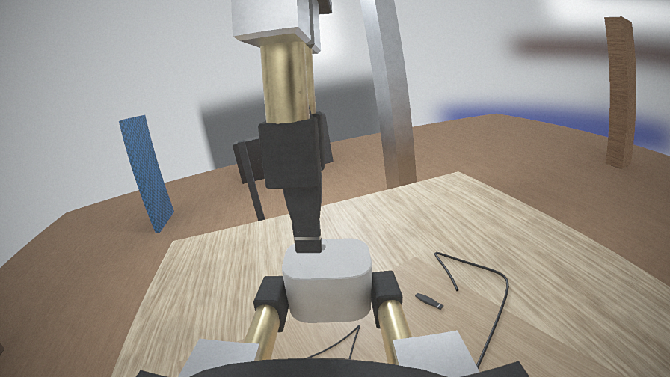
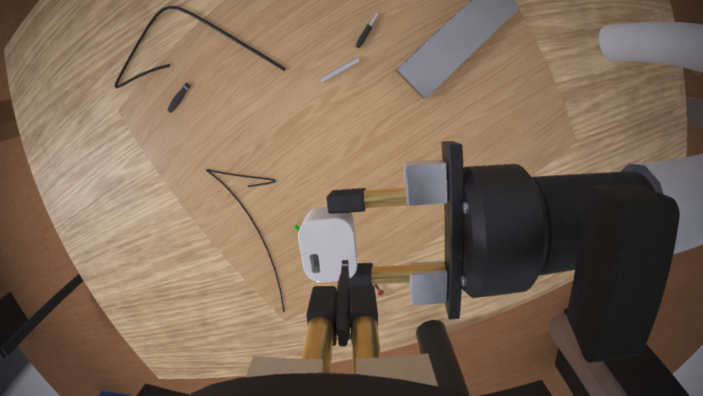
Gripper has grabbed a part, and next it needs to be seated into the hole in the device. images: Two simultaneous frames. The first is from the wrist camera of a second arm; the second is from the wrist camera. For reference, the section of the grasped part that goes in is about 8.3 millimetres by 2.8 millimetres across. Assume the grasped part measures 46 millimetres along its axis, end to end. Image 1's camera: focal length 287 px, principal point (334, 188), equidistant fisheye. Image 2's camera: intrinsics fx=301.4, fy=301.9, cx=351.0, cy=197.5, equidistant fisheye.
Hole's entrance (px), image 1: (312, 247)
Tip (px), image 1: (309, 250)
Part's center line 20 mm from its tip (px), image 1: (302, 192)
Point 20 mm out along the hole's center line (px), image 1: (307, 198)
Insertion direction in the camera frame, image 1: [0.05, 0.93, 0.35]
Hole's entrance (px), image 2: (315, 263)
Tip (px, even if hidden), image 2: (345, 268)
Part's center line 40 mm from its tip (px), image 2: (342, 325)
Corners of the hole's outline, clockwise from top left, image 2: (309, 254), (318, 254), (321, 272), (312, 273)
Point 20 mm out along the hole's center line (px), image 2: (309, 285)
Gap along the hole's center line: 8 mm
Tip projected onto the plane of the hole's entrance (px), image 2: (345, 260)
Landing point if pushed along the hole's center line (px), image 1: (311, 270)
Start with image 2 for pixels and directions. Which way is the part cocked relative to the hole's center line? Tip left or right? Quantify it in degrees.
0 deg
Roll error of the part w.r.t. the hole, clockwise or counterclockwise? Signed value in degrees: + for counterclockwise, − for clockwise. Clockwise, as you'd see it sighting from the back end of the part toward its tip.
-4
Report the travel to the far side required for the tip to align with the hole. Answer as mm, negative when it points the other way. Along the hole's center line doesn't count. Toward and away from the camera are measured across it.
4
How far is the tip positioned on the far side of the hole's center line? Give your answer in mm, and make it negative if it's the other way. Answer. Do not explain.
-4
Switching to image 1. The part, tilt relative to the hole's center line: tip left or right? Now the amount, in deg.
0 deg
